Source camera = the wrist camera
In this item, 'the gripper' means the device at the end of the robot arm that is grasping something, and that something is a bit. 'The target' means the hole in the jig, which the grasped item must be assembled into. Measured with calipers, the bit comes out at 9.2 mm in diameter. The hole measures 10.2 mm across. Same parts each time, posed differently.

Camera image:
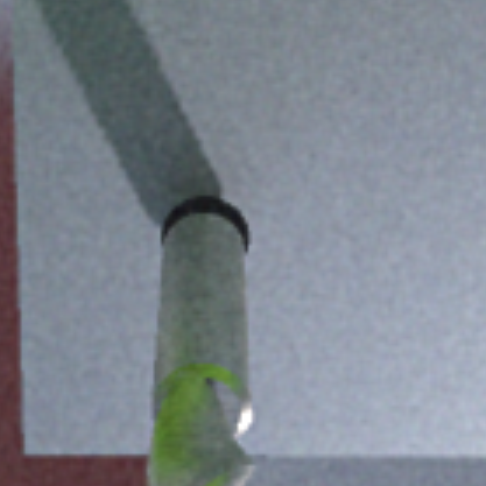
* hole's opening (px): (205, 238)
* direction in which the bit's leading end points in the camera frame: [0.01, -0.25, 0.97]

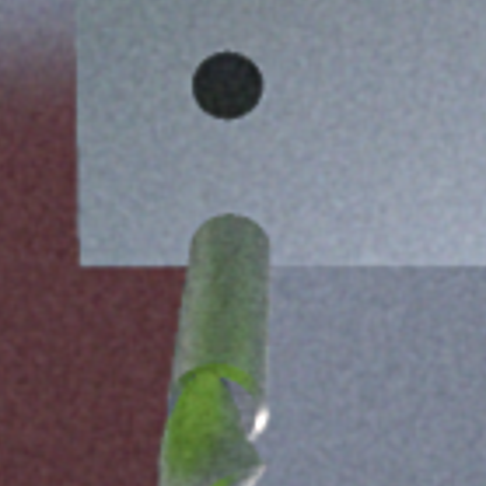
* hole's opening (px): (227, 85)
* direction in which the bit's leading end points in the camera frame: [0.05, -0.25, 0.97]

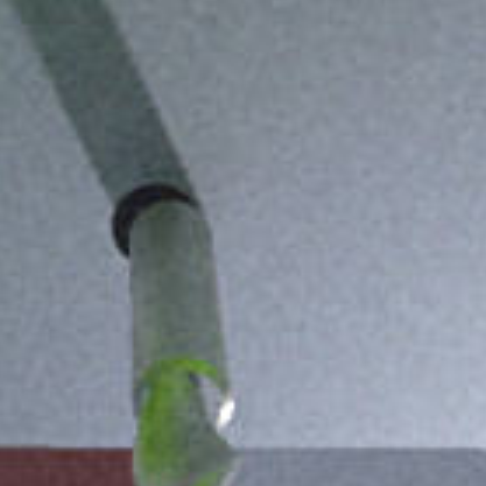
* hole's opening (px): (155, 226)
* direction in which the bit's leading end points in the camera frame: [-0.05, -0.27, 0.96]

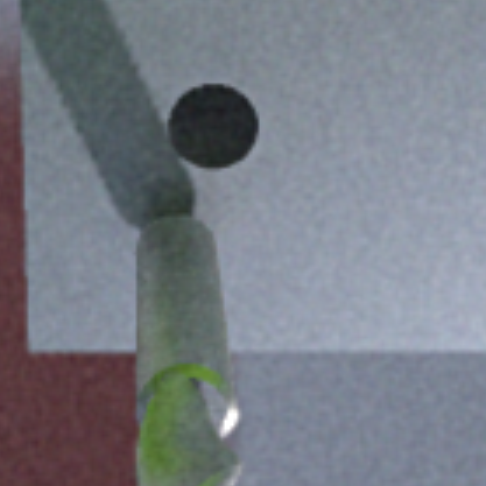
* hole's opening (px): (213, 126)
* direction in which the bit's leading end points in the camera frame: [-0.04, -0.25, 0.97]
